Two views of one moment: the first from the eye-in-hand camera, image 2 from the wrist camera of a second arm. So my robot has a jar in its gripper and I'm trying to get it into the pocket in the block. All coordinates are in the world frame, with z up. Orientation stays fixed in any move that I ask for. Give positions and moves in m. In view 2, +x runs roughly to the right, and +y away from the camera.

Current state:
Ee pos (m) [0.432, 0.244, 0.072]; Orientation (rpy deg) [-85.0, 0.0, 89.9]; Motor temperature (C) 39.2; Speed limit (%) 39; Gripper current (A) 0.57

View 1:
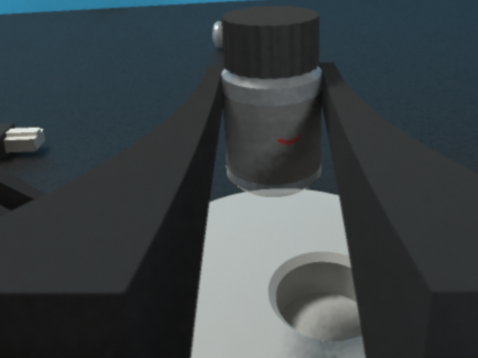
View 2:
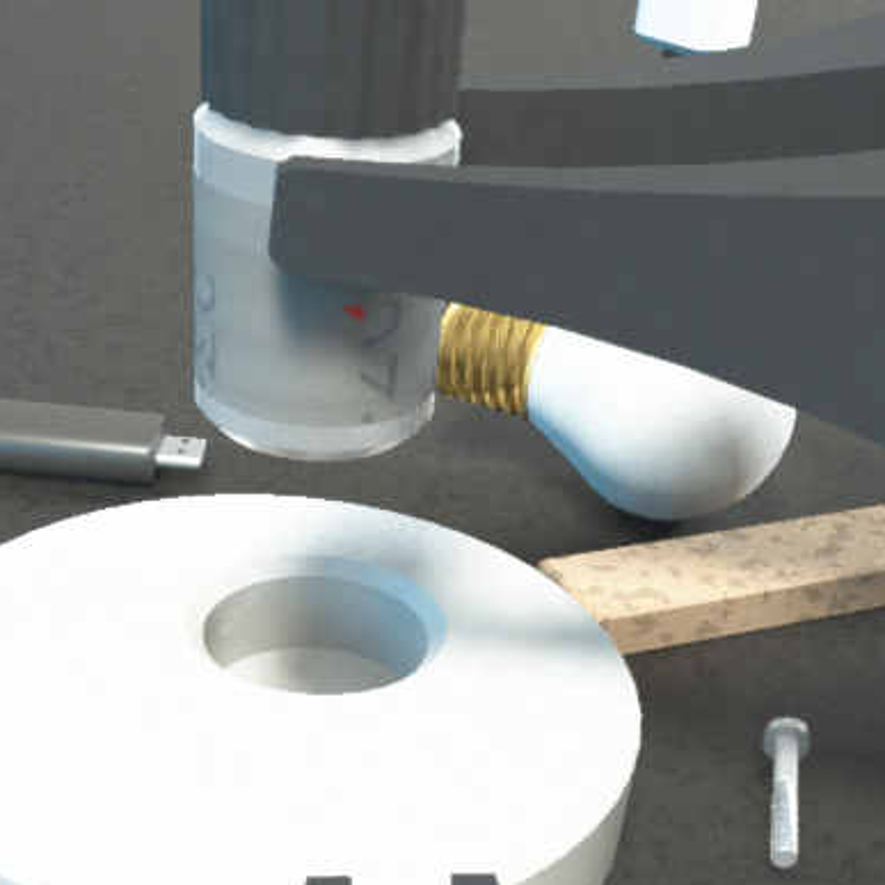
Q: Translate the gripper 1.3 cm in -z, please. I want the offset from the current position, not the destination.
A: [0.000, 0.000, -0.013]

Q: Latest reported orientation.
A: [-85.0, 0.0, 89.9]

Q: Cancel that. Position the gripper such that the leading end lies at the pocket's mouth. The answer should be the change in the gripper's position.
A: [0.003, 0.014, -0.033]
